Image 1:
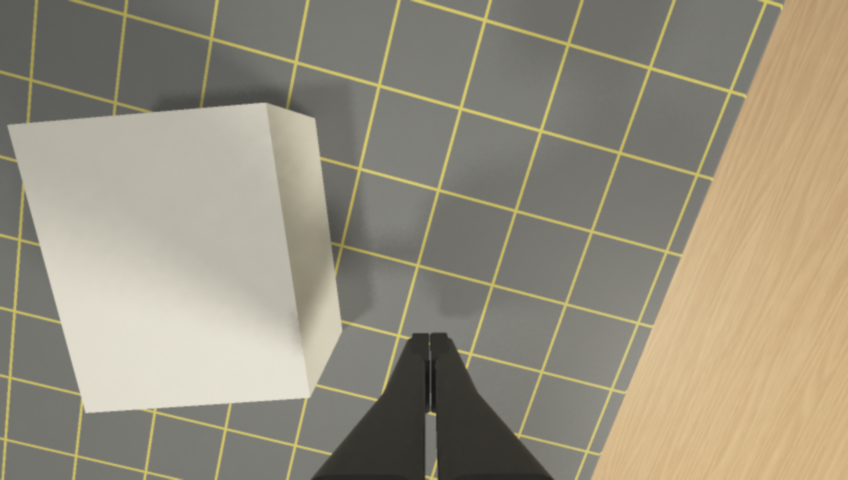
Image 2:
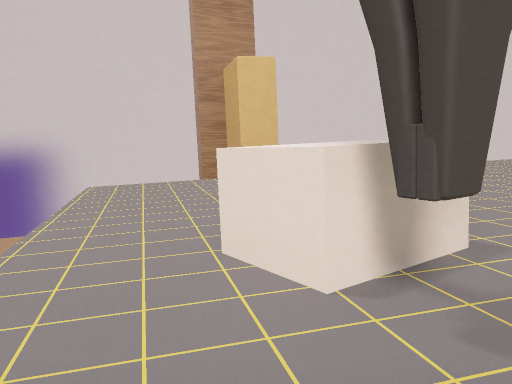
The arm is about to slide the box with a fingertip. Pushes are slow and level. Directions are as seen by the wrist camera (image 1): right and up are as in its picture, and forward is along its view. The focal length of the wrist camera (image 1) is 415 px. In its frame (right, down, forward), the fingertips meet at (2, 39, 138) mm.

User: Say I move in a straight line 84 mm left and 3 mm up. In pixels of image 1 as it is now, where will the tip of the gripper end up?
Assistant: (178, 349)

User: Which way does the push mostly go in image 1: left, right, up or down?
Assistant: left

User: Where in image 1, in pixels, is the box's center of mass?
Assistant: (211, 250)

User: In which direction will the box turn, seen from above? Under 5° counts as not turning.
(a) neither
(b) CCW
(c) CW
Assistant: c

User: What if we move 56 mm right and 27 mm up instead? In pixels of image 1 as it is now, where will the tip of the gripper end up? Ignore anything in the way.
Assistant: (599, 276)

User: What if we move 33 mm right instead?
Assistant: (527, 356)
